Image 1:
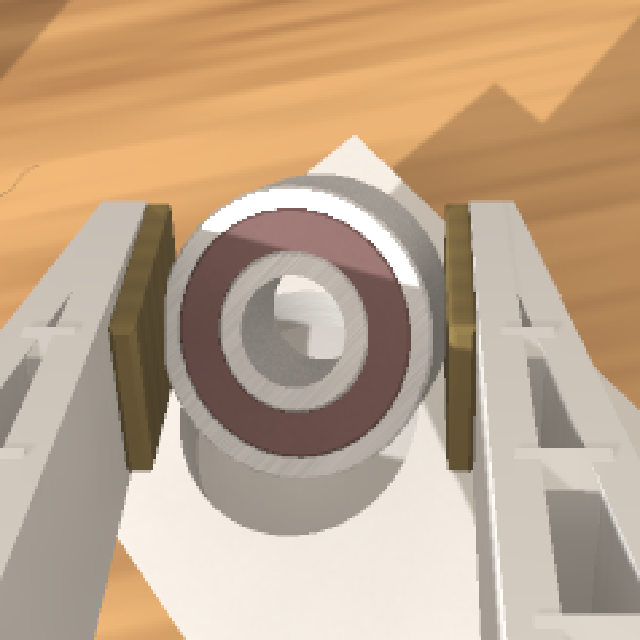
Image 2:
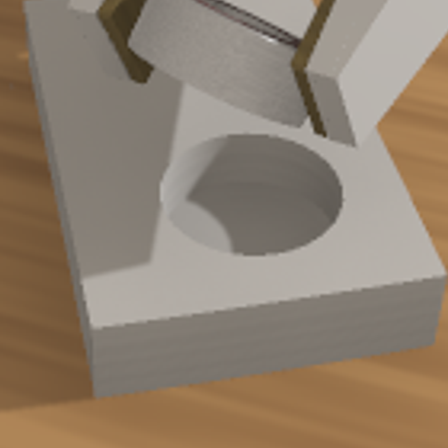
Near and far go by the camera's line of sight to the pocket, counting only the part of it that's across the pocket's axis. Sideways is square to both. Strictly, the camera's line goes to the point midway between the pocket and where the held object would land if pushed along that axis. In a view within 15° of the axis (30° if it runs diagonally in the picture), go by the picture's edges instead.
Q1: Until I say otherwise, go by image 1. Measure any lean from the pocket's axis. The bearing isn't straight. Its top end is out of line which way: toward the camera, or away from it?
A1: toward
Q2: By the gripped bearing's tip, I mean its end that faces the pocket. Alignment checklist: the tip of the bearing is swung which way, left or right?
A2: right
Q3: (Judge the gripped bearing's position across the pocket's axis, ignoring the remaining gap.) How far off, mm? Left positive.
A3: -5.2 mm
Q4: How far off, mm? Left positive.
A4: -5.2 mm
